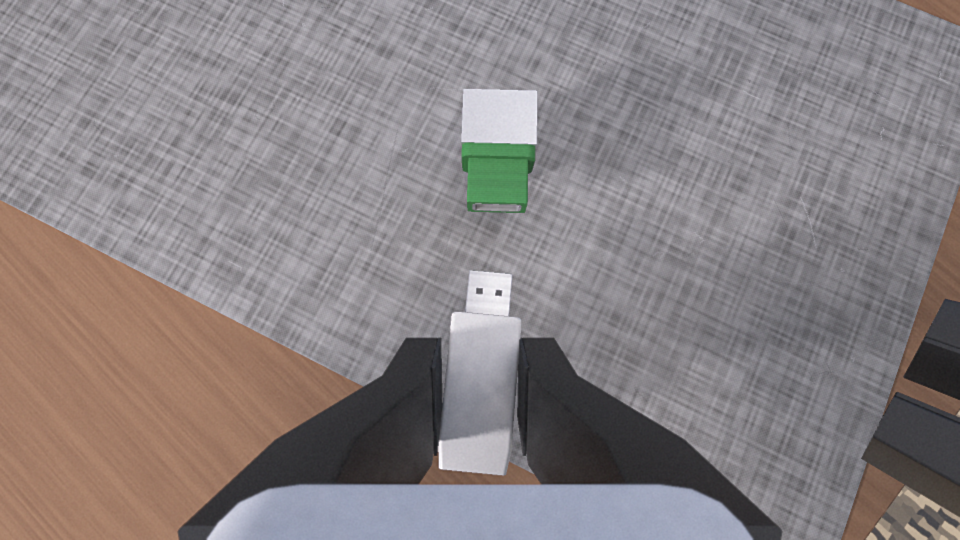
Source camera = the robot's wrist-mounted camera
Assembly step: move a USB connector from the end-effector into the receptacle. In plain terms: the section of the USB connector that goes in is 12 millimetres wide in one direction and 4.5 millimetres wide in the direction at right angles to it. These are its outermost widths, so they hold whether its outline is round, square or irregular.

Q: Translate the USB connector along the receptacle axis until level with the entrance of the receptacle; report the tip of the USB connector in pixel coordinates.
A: [492, 205]
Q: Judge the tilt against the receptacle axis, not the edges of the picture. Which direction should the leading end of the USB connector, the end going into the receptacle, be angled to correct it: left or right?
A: left
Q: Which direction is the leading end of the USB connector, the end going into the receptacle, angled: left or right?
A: right
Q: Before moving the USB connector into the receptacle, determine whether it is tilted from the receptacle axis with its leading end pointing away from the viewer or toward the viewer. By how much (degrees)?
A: 0°
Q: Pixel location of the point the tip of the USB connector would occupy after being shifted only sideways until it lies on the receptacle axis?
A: [495, 274]
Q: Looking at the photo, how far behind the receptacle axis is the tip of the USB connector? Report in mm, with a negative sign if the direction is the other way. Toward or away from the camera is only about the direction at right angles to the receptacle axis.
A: -2.3
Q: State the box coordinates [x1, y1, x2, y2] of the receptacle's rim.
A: [475, 204, 519, 210]
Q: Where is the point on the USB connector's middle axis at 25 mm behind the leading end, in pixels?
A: [482, 363]
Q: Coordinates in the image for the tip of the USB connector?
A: [490, 272]
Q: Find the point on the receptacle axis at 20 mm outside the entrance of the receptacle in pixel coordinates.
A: [495, 275]
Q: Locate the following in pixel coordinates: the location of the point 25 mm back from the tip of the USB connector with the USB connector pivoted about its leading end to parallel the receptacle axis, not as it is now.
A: [488, 363]
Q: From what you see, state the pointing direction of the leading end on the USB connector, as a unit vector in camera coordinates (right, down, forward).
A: [0.09, -0.98, 0.17]
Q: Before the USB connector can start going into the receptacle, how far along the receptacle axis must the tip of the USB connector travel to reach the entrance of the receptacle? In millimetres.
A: 19.7 mm
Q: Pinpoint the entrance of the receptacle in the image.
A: [496, 207]
